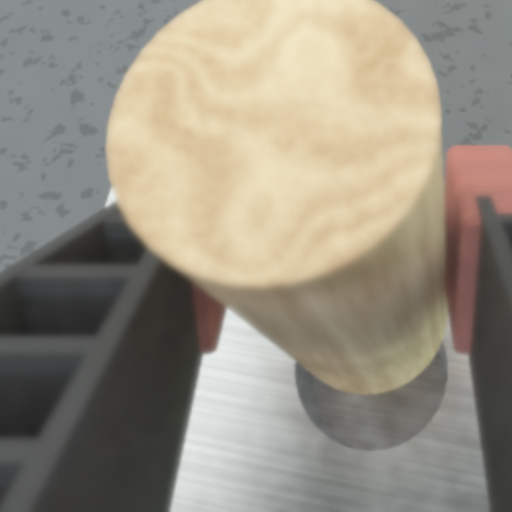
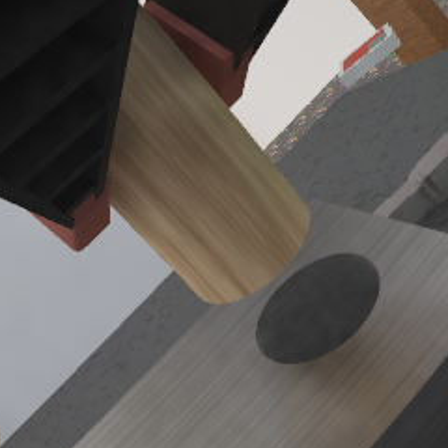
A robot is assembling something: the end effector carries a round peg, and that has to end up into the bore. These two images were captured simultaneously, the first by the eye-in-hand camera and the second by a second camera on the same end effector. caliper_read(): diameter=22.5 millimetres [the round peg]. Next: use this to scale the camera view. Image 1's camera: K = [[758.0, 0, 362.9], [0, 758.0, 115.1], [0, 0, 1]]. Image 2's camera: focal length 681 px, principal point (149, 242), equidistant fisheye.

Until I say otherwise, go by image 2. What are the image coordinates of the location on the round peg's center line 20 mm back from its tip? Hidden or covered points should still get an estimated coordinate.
(172, 159)
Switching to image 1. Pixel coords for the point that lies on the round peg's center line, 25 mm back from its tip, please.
(342, 261)
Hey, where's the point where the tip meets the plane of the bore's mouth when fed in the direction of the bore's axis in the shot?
(372, 324)
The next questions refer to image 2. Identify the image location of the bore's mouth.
(316, 306)
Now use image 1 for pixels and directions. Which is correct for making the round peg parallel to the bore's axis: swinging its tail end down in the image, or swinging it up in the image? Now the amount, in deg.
1° down
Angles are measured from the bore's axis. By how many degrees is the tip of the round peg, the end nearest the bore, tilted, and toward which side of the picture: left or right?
2° to the right
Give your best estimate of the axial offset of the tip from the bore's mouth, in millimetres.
13
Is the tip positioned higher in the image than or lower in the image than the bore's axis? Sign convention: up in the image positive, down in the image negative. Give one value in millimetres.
+6
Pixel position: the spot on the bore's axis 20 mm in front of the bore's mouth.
(359, 348)
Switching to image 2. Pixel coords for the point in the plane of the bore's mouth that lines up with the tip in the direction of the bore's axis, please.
(291, 299)
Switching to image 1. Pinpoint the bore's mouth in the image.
(370, 367)
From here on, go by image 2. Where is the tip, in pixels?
(250, 248)
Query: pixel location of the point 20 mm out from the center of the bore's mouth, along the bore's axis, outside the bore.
(248, 219)
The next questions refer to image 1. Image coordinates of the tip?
(366, 308)
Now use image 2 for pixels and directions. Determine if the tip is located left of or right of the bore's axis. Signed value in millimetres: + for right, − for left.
-3
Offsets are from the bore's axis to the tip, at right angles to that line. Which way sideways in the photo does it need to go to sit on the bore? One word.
right
